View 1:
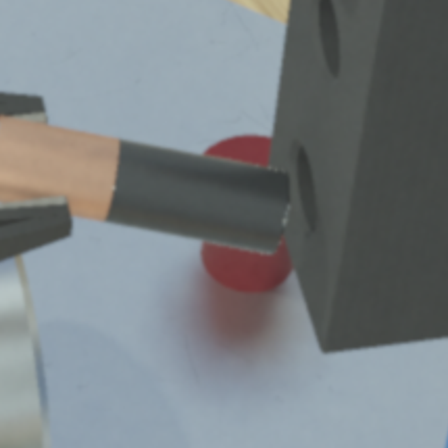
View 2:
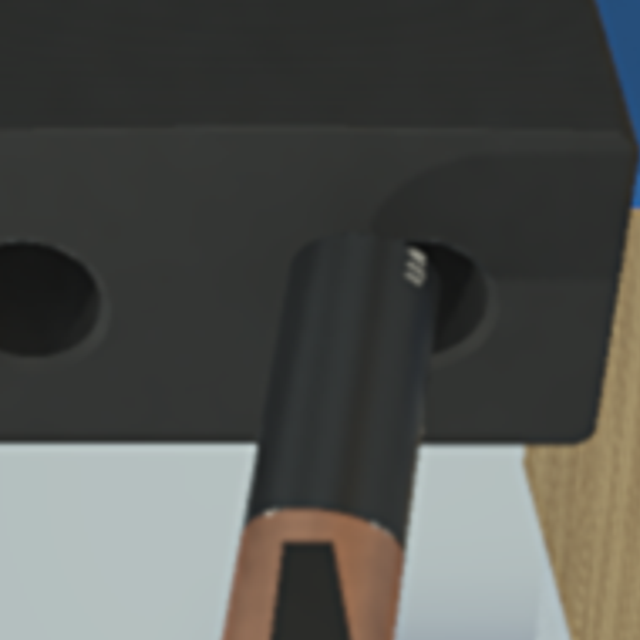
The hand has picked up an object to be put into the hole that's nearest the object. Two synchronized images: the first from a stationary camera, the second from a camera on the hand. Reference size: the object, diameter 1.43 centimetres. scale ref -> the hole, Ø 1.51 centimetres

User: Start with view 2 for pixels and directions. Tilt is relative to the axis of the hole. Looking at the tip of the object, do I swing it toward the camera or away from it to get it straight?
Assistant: Away
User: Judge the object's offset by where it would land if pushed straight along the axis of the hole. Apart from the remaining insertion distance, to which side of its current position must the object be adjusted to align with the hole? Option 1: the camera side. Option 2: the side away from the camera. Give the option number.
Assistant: 2
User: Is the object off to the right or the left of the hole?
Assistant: It's off to the left.
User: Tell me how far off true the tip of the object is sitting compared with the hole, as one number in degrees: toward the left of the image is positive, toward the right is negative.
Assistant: -10°
